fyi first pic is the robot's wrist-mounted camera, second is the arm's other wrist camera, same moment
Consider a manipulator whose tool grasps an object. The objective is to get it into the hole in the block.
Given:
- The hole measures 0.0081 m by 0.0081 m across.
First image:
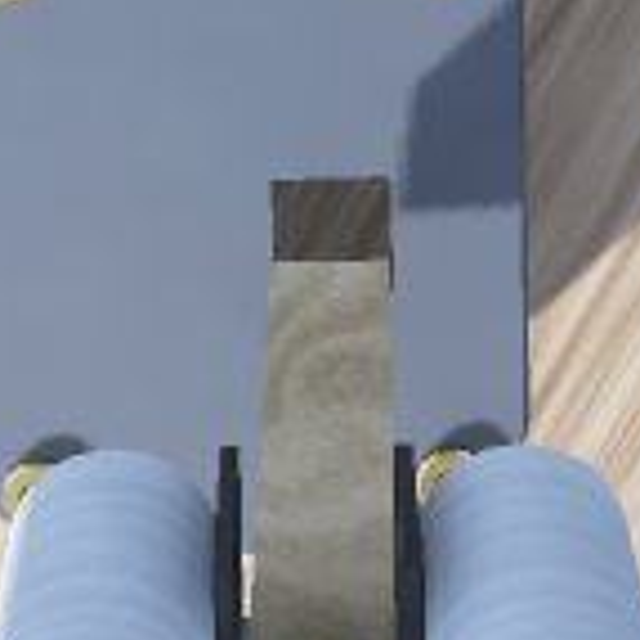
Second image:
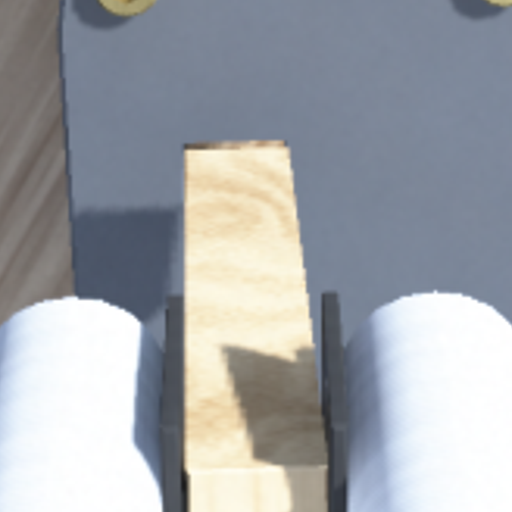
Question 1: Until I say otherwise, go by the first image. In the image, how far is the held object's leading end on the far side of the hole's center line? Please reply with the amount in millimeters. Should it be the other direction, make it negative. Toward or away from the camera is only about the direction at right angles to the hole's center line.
2.8
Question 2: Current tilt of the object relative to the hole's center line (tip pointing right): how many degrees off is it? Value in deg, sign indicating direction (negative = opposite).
1
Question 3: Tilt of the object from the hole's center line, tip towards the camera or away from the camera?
towards
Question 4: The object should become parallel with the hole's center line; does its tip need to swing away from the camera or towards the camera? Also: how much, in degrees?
away, 7°
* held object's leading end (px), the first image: [330, 311]
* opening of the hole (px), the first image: [332, 235]
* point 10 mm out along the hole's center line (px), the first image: [334, 288]
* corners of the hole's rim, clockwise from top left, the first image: [270, 180], [391, 176], [394, 290], [275, 294]
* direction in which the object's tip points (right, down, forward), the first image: [0.04, -0.40, 0.92]
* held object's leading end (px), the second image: [237, 196]
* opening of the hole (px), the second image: [234, 188]
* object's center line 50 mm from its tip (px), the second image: [256, 495]
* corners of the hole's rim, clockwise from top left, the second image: [180, 143], [284, 140], [287, 232], [184, 235]
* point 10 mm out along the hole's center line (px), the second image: [234, 248]
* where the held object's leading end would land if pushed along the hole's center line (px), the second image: [237, 156]
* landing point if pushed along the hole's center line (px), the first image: [329, 274]
